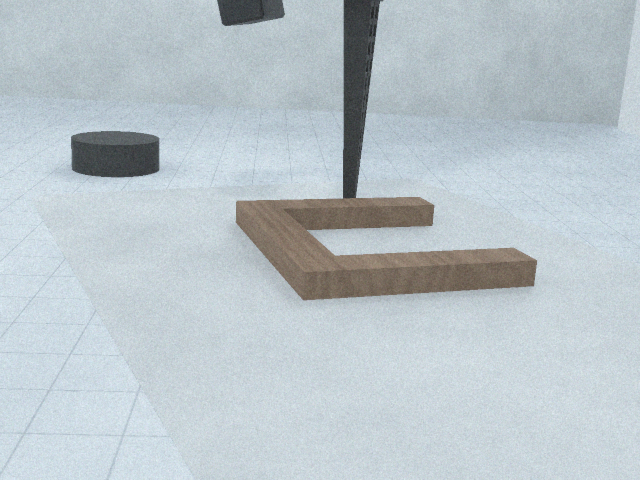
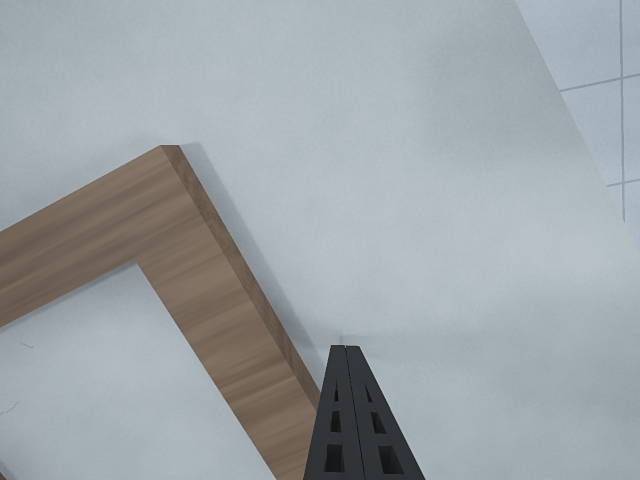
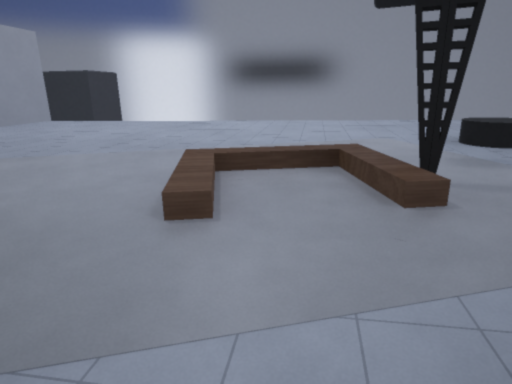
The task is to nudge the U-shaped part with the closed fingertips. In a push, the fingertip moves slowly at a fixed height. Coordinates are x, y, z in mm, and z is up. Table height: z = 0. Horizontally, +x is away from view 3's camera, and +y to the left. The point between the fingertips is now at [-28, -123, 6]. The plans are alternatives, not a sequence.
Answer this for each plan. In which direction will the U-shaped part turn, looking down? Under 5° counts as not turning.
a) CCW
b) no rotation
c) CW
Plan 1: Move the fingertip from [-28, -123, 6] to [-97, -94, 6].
c
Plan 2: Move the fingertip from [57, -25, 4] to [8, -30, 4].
a
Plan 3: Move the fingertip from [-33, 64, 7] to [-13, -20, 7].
b
